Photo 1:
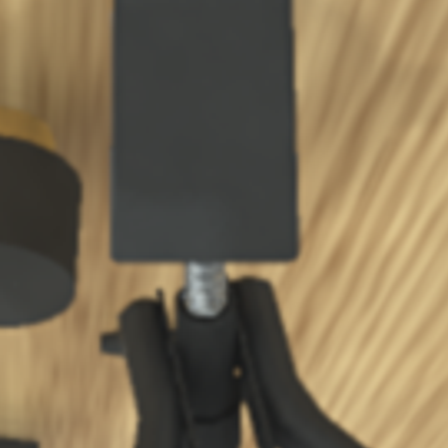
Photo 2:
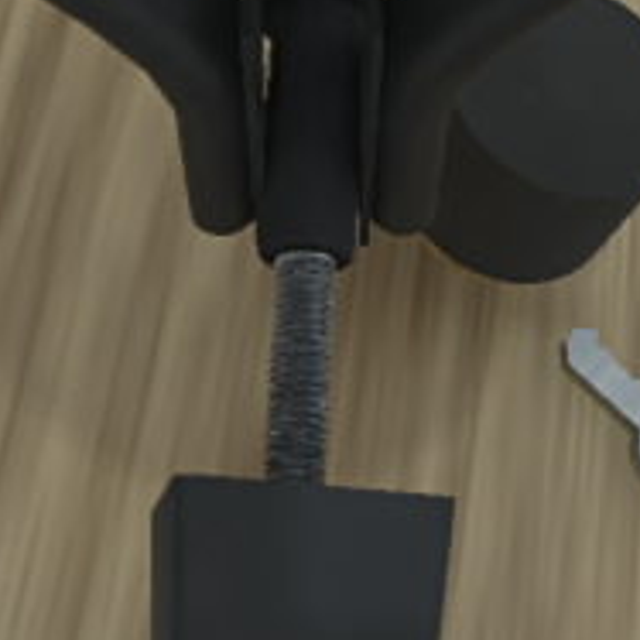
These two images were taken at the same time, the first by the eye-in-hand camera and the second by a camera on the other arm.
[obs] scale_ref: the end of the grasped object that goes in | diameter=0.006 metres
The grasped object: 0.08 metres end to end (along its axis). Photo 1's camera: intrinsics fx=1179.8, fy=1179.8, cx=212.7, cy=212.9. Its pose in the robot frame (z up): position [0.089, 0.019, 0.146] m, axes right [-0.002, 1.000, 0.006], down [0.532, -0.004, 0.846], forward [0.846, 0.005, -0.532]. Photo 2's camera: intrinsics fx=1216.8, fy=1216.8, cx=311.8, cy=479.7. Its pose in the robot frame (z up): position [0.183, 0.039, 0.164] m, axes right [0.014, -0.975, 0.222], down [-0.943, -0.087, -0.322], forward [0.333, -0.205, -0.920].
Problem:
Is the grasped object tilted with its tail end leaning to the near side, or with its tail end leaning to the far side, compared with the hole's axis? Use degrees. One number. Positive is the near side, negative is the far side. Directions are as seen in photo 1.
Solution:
0
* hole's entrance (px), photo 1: (205, 301)
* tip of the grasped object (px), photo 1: (205, 300)
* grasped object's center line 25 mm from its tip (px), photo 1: (204, 184)
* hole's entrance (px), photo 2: (305, 259)
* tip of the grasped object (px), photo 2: (305, 261)
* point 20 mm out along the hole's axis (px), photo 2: (294, 467)
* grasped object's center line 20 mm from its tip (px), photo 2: (294, 469)
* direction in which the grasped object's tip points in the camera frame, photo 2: [0.05, -0.98, 0.19]
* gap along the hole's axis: 0.2 mm
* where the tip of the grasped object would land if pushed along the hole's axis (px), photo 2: (305, 259)
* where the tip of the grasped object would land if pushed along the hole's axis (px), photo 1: (205, 301)

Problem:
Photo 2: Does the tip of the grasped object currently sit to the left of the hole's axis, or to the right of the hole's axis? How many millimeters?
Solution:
0.0 mm

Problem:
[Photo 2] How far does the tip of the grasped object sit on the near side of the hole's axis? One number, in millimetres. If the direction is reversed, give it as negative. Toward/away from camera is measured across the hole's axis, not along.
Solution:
0.0
